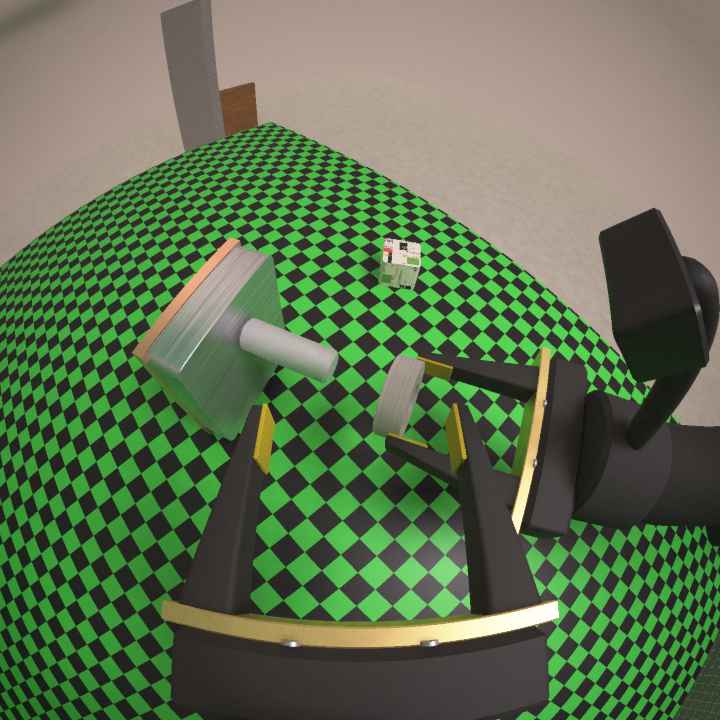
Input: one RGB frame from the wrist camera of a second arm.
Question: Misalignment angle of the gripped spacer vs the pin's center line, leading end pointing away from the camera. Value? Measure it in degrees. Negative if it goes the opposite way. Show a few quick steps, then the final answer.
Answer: If it were straight, the gripped spacer would be seen about 89° from end-on
It's seen about 81° from end-on
Its back end leans 89 - 81 = 8° toward the camera, so its leading end points away from the camera
=> +8
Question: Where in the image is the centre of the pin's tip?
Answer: (332, 368)
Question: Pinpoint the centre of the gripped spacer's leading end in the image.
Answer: (387, 394)
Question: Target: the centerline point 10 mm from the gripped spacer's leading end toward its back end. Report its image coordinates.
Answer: (405, 399)
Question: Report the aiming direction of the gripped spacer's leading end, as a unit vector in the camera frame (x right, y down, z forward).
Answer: [-0.92, -0.29, 0.26]
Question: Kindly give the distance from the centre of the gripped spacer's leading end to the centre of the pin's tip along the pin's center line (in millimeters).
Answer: 34.1 mm
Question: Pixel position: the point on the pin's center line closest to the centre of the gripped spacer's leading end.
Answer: (389, 390)
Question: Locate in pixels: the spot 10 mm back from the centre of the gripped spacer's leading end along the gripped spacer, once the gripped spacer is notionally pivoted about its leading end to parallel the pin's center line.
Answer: (404, 401)
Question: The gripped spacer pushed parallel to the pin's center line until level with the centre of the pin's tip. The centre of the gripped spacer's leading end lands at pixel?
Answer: (330, 371)
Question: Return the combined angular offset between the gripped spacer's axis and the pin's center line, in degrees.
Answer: 9°
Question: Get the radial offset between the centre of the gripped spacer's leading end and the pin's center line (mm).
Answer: 2.7 mm
